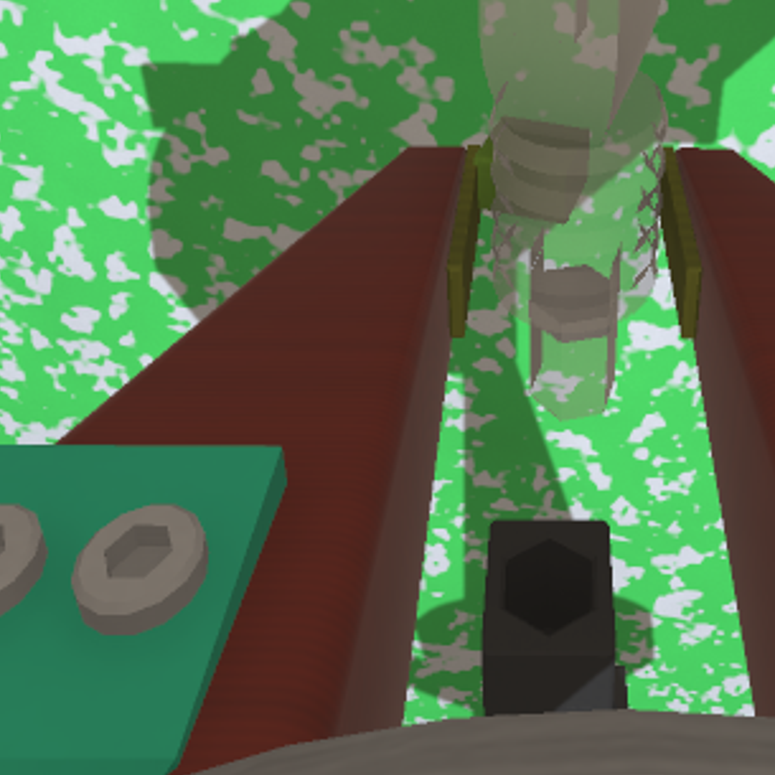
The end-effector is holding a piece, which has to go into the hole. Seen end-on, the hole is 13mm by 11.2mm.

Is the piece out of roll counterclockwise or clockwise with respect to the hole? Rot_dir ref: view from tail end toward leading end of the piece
clockwise
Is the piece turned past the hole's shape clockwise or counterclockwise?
clockwise
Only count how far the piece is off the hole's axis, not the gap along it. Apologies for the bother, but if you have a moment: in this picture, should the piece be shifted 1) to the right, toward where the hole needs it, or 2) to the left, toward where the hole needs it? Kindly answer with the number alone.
2
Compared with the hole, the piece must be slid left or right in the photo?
Left
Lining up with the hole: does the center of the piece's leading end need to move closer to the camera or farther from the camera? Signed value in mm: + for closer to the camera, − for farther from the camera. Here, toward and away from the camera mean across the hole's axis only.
10.1
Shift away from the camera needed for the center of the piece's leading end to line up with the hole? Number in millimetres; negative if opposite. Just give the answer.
-10.1
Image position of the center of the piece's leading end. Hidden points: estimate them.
(572, 389)
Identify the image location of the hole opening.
(549, 581)
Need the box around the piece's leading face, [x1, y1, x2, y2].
[533, 361, 611, 420]
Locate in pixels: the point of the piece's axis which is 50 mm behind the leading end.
(581, 32)
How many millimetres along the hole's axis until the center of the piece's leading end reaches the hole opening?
22.7 mm
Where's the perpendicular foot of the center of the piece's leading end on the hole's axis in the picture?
(550, 455)
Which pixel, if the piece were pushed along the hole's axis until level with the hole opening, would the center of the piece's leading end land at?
(569, 511)
